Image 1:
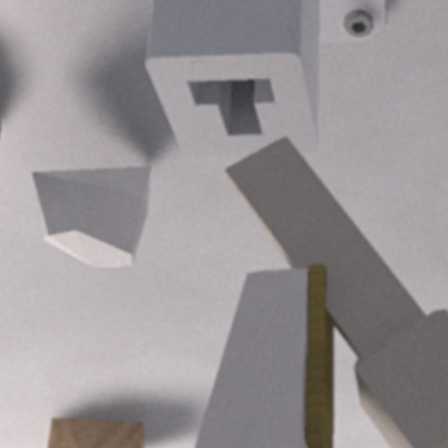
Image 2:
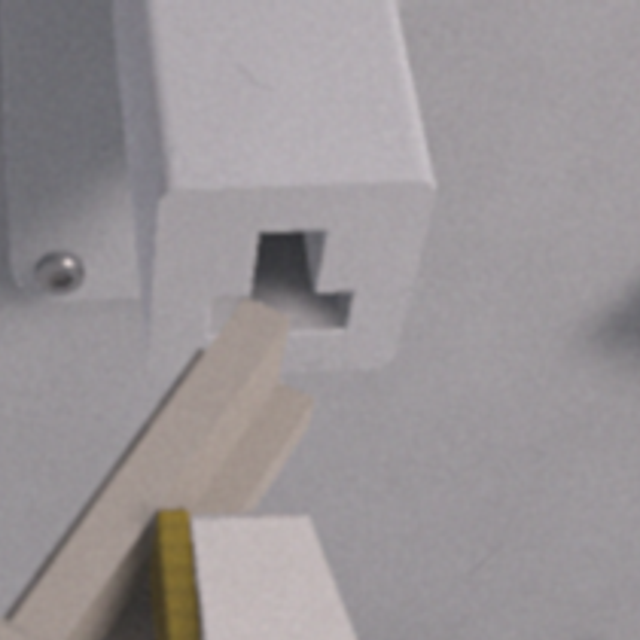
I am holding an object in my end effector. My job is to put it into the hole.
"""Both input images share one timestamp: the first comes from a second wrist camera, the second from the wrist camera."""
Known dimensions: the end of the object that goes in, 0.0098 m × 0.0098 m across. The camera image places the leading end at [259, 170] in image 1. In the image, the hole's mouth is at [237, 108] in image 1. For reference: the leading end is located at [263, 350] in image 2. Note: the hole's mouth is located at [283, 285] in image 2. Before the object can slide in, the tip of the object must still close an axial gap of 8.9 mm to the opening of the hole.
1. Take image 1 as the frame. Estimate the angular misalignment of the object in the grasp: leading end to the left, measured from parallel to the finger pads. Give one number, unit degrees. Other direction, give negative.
33

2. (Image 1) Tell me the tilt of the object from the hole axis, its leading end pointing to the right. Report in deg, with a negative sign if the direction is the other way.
-33

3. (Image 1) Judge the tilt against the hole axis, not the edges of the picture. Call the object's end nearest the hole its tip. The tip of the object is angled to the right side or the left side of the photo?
It is angled to the left side.

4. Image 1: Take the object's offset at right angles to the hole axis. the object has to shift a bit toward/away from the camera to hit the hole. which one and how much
toward, 2 mm

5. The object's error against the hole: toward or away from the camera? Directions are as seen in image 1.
Away

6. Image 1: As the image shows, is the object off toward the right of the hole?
Yes

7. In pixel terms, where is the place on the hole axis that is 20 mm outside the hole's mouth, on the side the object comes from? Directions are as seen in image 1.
[230, 227]

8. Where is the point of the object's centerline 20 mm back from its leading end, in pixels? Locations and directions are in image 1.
[337, 274]

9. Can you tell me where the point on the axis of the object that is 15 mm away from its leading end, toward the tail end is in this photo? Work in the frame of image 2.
[168, 486]

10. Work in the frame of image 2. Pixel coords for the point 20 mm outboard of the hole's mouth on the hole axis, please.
[315, 492]

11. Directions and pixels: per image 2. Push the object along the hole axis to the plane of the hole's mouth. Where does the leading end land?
[250, 261]

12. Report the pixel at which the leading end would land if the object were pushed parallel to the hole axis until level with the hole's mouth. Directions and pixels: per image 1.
[261, 120]

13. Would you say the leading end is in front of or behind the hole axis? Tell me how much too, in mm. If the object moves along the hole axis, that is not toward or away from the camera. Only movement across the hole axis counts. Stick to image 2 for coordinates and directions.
3 mm in front

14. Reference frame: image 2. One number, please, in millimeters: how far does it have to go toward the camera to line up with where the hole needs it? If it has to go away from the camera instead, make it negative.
-3 mm
